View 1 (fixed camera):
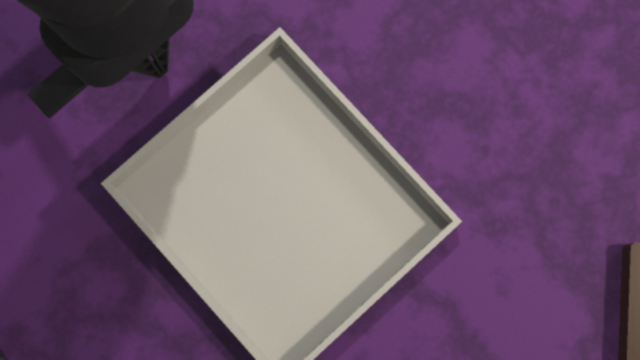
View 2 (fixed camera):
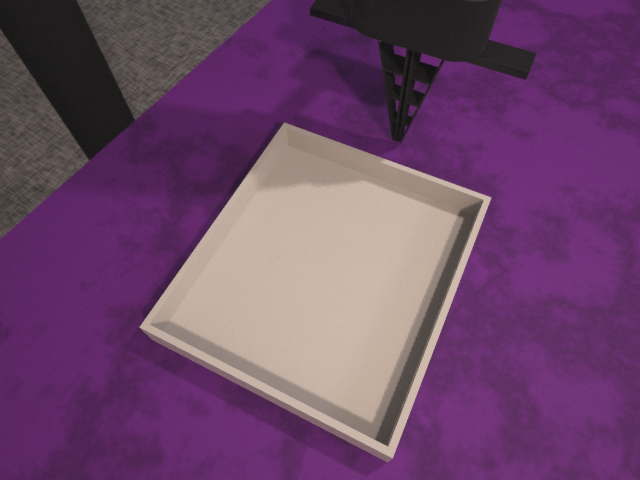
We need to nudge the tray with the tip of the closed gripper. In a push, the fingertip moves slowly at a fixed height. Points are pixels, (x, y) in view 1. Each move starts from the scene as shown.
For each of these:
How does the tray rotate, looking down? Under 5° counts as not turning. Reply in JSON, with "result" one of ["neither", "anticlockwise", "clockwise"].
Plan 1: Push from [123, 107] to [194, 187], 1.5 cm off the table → {"result": "anticlockwise"}
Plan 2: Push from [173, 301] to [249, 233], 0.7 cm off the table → {"result": "neither"}
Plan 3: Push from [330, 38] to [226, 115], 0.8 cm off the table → {"result": "anticlockwise"}
